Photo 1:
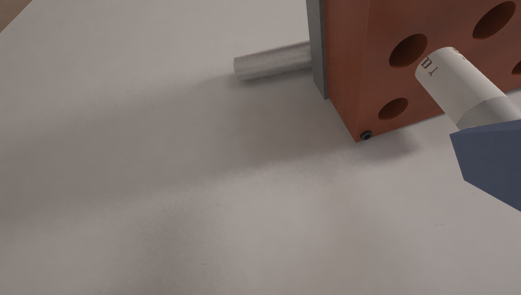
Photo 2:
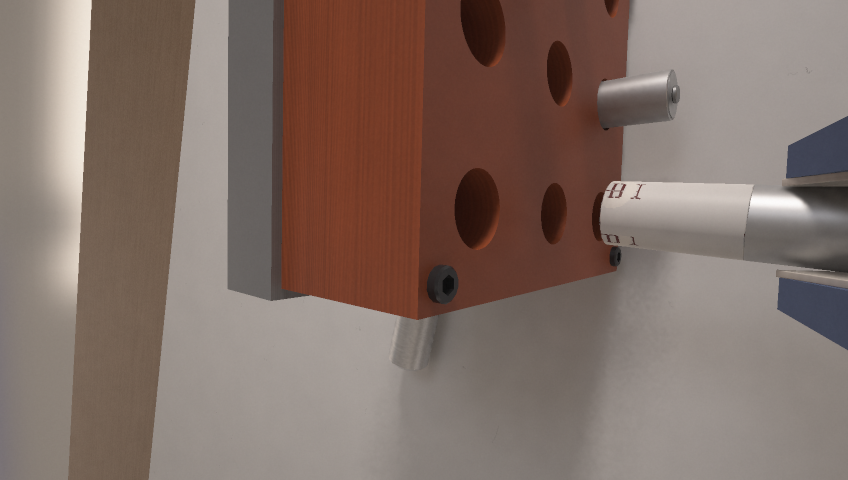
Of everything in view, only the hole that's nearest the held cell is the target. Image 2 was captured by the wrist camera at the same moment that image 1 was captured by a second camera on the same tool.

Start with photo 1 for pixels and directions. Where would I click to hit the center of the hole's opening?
(407, 52)
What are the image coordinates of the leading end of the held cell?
(435, 64)
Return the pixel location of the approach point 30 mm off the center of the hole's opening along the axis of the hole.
(458, 101)
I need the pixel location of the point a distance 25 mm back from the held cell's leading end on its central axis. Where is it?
(481, 113)
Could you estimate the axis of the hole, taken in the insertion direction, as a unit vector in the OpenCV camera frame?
[-0.23, -0.77, 0.59]
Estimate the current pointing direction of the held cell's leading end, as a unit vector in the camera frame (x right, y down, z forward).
[-0.17, -0.79, 0.59]
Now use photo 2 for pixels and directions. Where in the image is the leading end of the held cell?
(609, 212)
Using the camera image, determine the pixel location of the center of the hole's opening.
(554, 213)
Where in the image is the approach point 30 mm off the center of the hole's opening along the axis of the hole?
(690, 215)
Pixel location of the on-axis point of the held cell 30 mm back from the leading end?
(782, 225)
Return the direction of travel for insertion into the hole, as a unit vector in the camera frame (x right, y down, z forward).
[-0.76, -0.05, 0.65]
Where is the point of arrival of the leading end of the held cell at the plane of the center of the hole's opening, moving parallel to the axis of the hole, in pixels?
(547, 212)
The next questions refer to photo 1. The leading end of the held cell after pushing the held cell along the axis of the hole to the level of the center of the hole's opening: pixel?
(411, 42)
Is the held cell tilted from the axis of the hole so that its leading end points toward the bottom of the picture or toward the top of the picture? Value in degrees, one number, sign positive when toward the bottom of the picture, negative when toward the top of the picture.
-3
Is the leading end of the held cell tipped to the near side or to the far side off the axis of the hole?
Far side
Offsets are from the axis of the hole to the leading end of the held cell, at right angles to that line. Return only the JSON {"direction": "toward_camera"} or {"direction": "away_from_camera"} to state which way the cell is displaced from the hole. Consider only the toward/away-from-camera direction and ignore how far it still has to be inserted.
{"direction": "toward_camera"}
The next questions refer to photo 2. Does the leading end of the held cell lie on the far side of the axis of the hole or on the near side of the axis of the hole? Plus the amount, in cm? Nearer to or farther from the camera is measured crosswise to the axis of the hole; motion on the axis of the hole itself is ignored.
Near side, 0.46 cm
